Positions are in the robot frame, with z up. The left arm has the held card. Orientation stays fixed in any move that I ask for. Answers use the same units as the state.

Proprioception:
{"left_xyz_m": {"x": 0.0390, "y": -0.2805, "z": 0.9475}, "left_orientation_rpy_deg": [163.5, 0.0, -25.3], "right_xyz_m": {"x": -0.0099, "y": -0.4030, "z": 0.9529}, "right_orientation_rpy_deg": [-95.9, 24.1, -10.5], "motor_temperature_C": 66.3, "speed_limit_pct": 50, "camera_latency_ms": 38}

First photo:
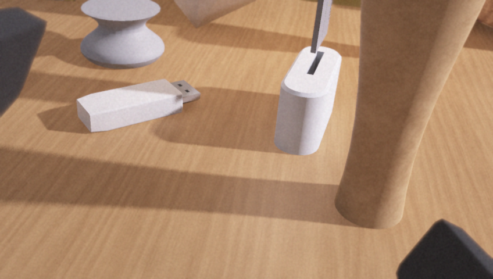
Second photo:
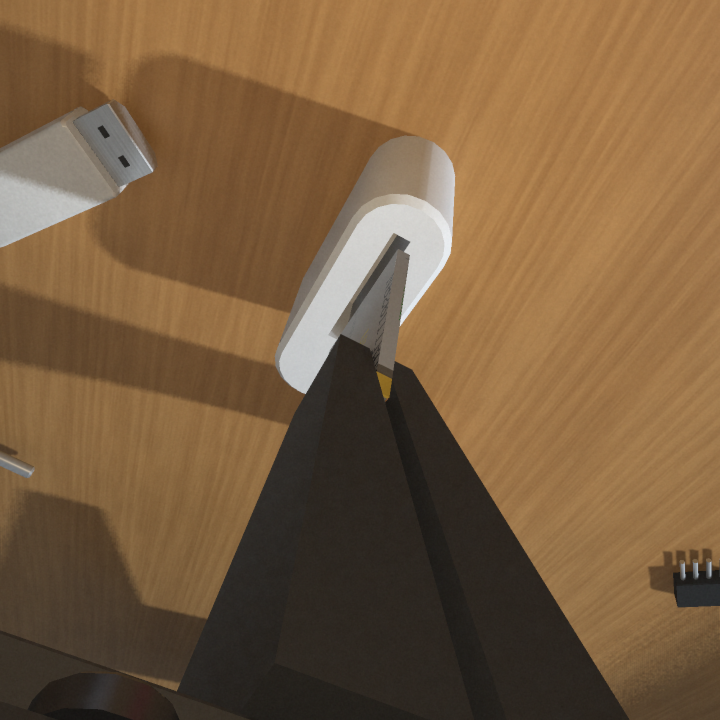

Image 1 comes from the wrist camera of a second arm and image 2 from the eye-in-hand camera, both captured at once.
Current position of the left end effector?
{"x": 0.0390, "y": -0.2805, "z": 0.9475}
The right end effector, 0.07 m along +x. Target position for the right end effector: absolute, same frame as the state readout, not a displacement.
{"x": 0.0601, "y": -0.4030, "z": 0.9529}
